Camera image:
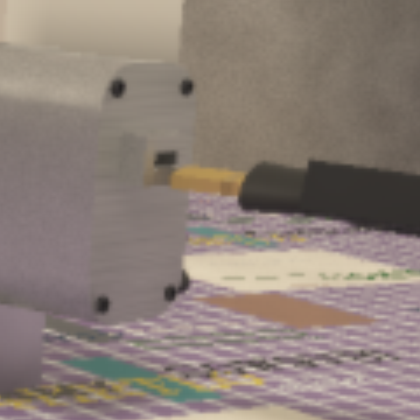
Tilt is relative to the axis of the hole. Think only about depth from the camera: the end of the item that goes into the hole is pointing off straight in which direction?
Toward the camera
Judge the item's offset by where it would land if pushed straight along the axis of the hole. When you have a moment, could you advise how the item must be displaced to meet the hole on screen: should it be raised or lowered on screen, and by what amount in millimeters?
Raised, 3.5 mm
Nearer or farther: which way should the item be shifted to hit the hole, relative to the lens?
Nearer
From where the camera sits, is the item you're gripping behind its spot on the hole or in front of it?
Behind
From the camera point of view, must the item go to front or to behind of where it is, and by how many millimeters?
To front, 3.1 mm
